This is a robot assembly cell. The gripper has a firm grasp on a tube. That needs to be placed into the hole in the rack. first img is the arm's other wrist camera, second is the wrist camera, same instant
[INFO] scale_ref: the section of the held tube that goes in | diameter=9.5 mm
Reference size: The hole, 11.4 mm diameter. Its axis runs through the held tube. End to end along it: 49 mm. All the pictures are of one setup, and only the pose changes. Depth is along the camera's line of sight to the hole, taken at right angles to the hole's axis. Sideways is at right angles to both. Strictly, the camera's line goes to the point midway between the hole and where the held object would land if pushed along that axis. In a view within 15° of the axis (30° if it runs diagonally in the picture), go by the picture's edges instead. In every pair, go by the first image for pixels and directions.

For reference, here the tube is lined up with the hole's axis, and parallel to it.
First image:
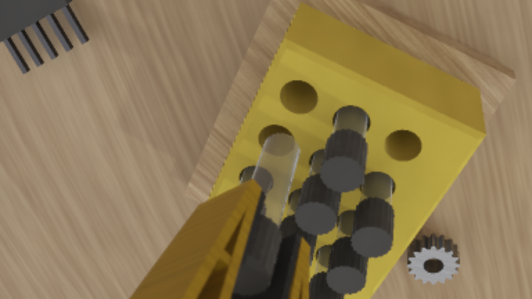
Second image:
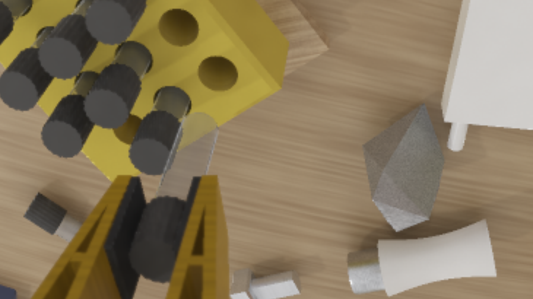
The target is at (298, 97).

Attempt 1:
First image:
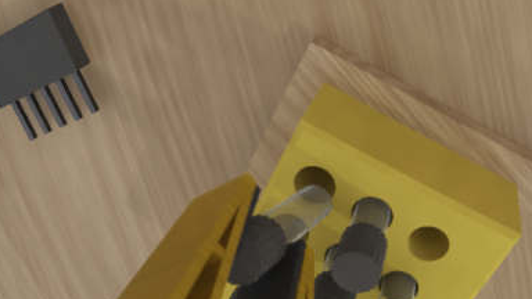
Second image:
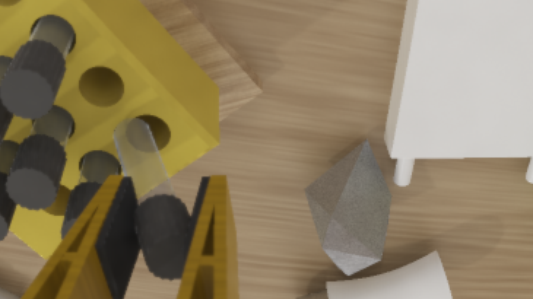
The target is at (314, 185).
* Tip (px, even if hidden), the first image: (316, 201)

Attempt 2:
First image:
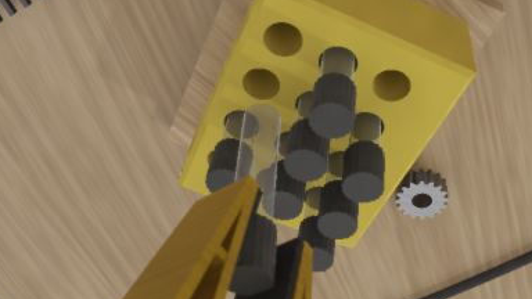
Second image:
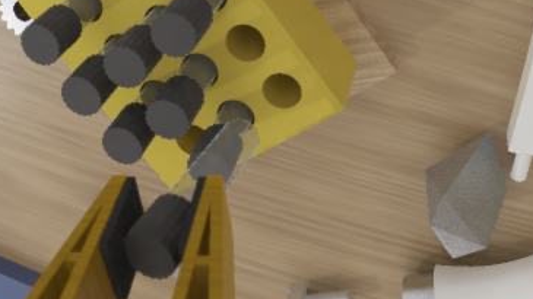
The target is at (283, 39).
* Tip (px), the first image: (262, 115)

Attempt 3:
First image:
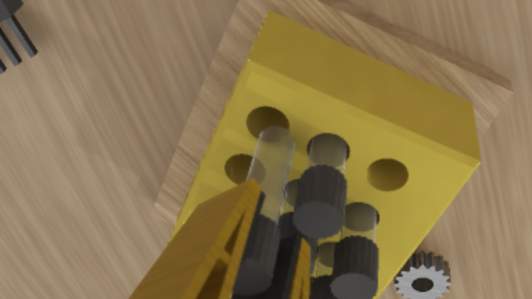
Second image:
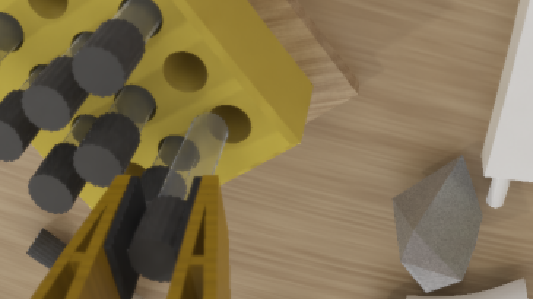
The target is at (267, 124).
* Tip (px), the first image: (277, 139)

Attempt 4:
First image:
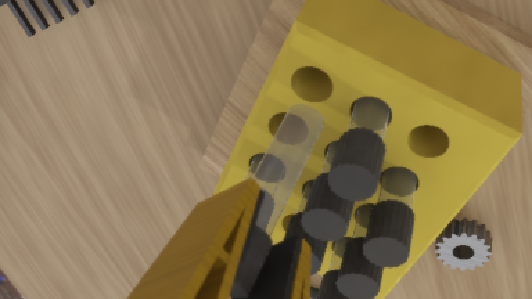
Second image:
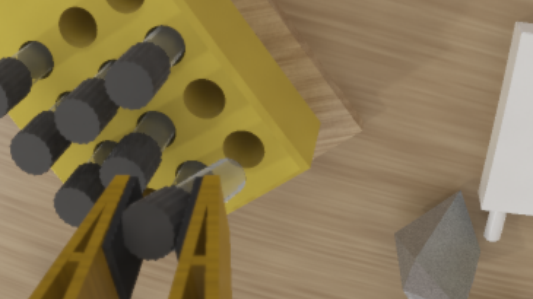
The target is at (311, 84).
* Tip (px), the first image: (307, 115)

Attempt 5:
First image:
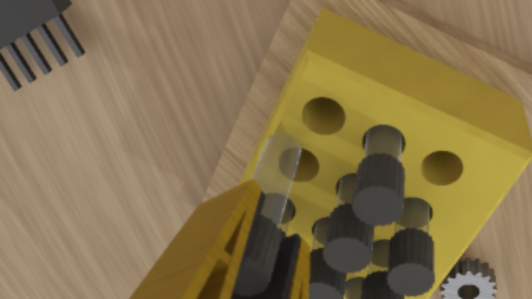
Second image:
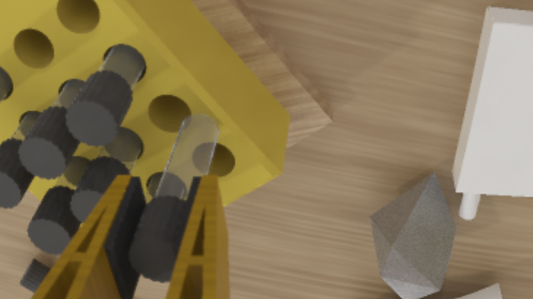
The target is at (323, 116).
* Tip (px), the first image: (283, 146)
